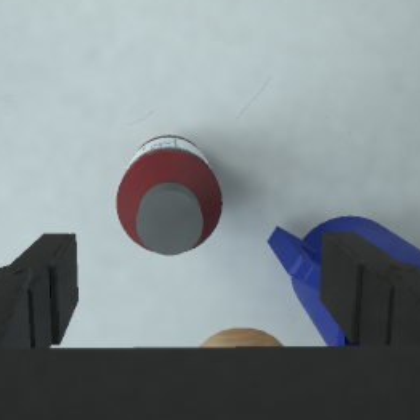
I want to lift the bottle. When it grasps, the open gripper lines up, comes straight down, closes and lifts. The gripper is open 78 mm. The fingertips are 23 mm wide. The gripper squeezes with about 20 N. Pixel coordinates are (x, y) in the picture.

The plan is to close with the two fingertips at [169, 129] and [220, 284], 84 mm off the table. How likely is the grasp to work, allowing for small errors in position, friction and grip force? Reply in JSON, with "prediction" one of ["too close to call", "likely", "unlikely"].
{"prediction": "likely"}
